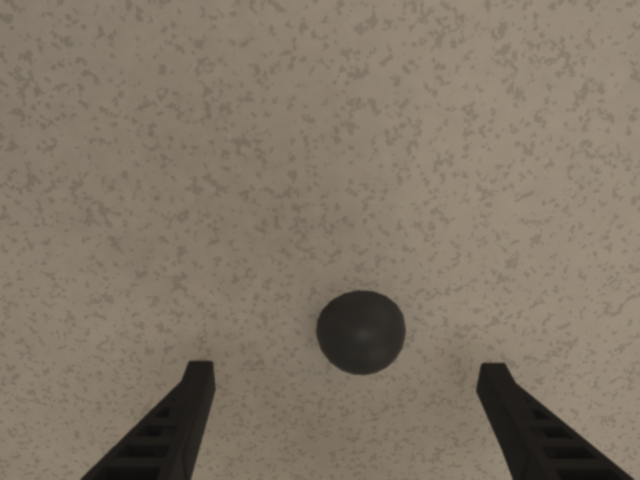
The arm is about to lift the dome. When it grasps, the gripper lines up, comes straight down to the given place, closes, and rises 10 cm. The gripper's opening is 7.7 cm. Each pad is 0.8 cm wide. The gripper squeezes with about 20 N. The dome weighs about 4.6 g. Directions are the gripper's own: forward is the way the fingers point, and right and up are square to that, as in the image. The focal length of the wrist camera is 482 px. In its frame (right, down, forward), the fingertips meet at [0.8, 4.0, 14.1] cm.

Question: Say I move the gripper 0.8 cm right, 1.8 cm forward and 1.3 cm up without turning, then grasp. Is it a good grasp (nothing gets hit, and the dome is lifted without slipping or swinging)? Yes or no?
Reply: No

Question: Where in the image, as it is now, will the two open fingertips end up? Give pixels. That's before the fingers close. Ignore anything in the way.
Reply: [249, 303] and [492, 305]

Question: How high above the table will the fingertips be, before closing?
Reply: 0.8 cm

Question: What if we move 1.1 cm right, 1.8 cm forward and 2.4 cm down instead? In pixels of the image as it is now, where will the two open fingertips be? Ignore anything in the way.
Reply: [262, 395] and [483, 396]

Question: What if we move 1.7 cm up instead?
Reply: [210, 326] and [486, 328]

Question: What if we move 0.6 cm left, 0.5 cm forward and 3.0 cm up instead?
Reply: [190, 276] and [467, 278]
